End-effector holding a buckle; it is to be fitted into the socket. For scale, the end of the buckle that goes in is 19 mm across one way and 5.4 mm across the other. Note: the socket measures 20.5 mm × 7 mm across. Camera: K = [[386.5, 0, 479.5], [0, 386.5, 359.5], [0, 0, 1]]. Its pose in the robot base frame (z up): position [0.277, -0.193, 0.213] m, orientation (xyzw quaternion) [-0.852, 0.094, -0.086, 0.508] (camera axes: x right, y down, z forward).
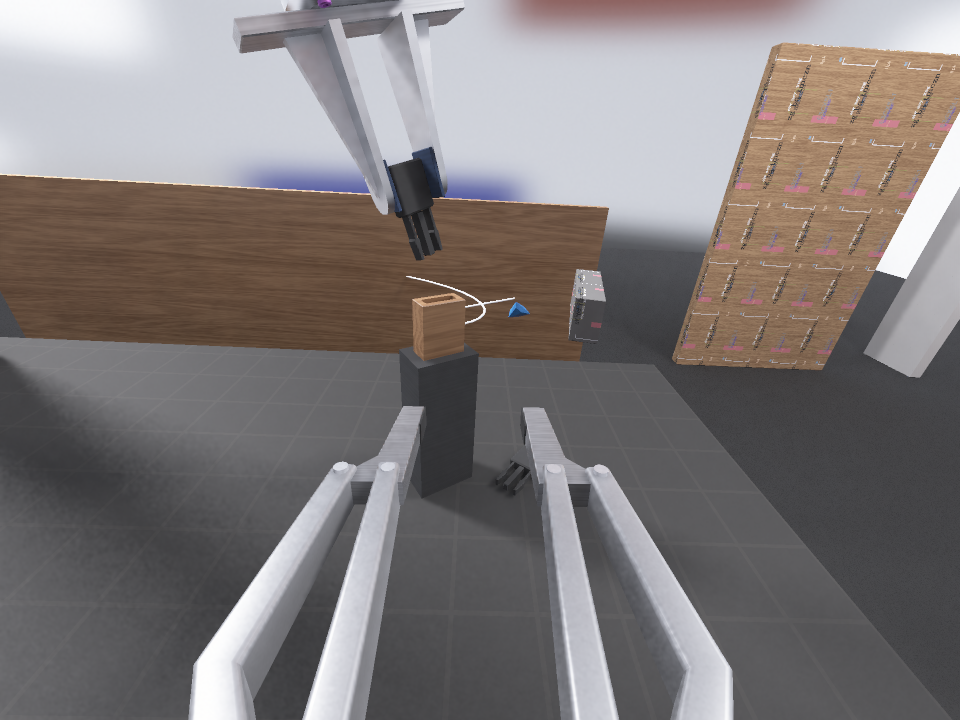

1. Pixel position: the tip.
[429, 254]

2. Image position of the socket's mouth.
[439, 299]

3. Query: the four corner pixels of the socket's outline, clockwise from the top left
[420, 299], [451, 295], [457, 298], [425, 303]

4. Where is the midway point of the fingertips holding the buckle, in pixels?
[414, 204]

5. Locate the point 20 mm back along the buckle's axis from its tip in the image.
[418, 218]

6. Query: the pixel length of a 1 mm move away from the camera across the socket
0.6

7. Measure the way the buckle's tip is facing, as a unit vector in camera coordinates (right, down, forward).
[0.24, 0.84, 0.48]

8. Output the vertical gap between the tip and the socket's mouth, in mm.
25

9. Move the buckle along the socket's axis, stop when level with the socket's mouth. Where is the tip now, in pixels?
[430, 296]

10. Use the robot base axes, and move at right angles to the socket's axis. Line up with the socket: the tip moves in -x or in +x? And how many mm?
5 mm +x

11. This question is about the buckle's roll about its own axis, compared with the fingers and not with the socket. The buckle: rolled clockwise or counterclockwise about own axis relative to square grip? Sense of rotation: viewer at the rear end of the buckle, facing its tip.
counterclockwise

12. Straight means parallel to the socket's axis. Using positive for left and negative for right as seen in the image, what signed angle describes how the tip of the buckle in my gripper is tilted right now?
-17°

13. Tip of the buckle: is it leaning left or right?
Right.

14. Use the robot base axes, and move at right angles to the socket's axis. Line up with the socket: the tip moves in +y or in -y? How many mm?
4 mm -y

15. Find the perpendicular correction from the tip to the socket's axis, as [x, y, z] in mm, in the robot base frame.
[4.6, -4.5, 0.0]

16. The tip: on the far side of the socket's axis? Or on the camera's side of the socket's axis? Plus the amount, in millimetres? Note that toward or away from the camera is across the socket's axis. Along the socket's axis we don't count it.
4 mm to the far side

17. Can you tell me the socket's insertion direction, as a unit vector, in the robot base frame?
[0.00, 0.00, -1.00]

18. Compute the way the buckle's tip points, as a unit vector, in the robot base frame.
[0.29, -0.04, -0.96]

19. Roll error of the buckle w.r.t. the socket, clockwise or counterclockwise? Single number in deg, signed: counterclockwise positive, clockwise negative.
19

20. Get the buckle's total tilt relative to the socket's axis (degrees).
17
